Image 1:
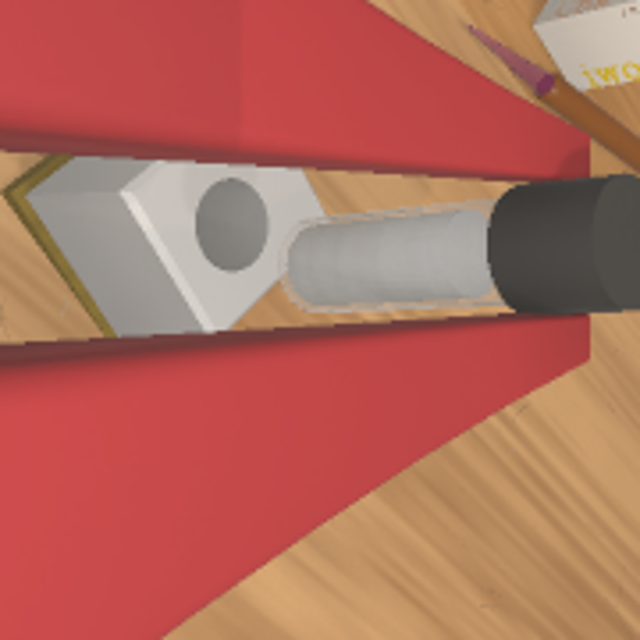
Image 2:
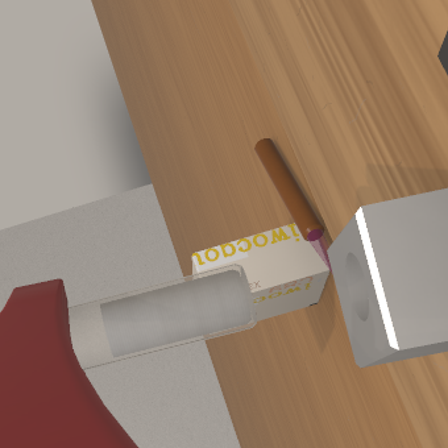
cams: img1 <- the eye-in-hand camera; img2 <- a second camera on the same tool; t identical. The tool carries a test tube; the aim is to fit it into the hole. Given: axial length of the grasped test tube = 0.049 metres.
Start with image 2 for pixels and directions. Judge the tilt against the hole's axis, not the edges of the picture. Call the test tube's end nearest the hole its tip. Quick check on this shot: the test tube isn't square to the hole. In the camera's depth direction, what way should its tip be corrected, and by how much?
Away from the camera, 1.9°
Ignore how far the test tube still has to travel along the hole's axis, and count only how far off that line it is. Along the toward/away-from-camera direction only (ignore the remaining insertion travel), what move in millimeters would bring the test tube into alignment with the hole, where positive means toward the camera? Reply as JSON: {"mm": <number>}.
{"mm": -7.2}
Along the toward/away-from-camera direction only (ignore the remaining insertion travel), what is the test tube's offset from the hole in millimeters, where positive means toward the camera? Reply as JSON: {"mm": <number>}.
{"mm": 7.2}
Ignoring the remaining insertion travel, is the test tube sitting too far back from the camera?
No.
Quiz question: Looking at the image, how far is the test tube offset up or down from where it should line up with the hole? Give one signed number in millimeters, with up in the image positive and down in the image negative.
+2.6 mm
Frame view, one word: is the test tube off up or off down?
up
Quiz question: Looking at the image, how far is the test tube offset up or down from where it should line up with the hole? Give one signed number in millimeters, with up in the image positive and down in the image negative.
+2.6 mm
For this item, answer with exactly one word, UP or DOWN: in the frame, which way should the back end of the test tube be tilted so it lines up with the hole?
UP
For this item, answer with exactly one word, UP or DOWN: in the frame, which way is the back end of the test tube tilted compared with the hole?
DOWN
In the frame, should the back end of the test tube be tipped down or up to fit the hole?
up
